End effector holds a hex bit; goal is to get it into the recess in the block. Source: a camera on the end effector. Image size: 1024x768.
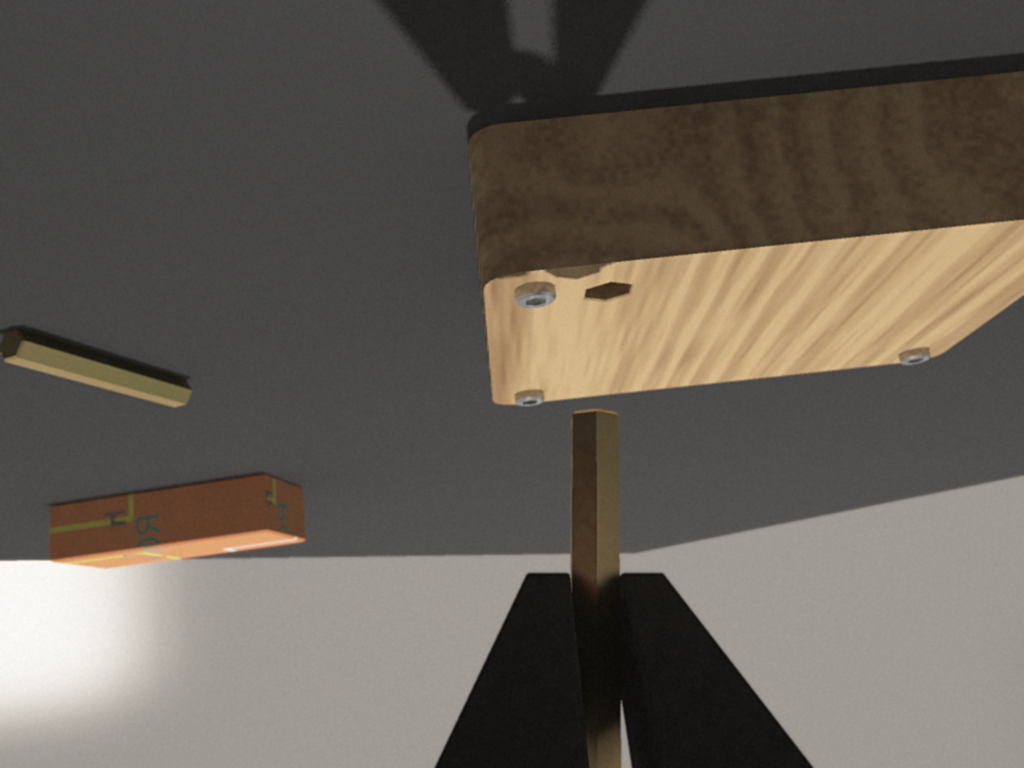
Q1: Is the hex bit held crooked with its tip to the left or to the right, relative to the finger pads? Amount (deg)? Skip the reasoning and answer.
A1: 1 deg right
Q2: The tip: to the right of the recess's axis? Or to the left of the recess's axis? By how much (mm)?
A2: 3 mm left
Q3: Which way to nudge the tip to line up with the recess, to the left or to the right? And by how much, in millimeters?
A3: 3 mm right
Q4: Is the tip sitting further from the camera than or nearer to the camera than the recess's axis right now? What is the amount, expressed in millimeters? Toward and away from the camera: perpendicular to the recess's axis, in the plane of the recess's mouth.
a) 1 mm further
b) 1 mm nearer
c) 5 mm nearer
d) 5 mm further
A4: c
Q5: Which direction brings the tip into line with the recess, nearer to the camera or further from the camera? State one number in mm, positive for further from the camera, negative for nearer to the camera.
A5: 5
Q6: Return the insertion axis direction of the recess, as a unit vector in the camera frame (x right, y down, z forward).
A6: [-0.11, -0.96, 0.27]
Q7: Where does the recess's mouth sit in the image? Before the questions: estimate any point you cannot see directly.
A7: (608, 292)
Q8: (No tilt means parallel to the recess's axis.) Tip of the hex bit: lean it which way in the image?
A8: Left
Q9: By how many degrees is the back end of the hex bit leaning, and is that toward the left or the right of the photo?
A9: 7°, toward the left.
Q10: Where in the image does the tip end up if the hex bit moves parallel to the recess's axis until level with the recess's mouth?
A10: (576, 281)
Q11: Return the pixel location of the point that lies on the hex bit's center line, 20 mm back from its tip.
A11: (594, 613)
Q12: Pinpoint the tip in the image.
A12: (594, 414)
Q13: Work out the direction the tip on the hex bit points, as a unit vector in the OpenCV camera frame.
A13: [0.02, -0.96, 0.27]
